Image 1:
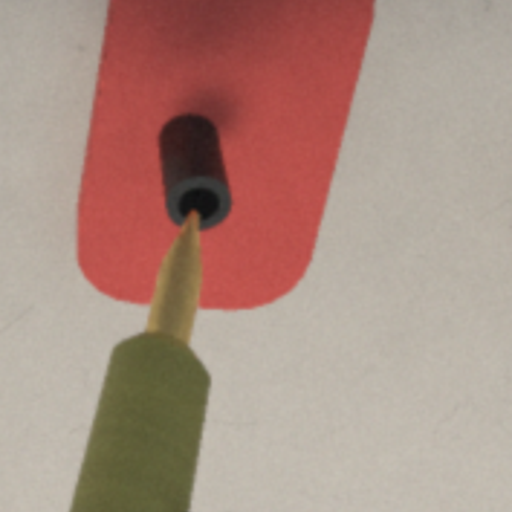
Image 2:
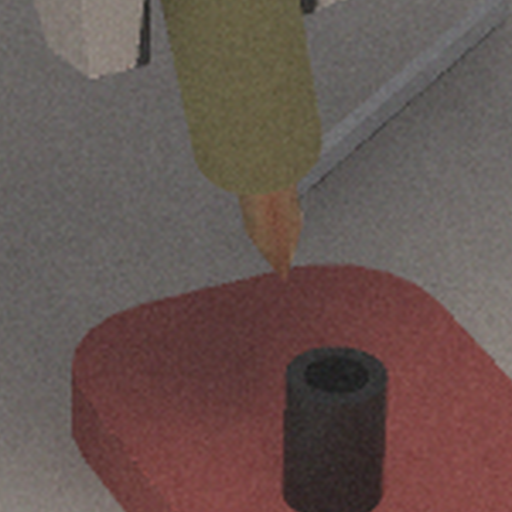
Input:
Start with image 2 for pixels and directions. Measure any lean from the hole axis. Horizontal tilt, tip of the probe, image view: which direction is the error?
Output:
Right
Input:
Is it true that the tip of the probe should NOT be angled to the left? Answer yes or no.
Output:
no
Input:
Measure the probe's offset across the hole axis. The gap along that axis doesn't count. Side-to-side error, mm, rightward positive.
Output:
-5 mm
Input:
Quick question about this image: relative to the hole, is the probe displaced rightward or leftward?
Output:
It's displaced leftward.
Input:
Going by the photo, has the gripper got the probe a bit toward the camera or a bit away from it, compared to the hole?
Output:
A bit away from the camera, 4 mm.
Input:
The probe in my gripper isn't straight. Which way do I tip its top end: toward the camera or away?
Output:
Away from the camera.
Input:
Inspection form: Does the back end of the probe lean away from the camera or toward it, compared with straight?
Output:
The back end leans 20° toward the camera.
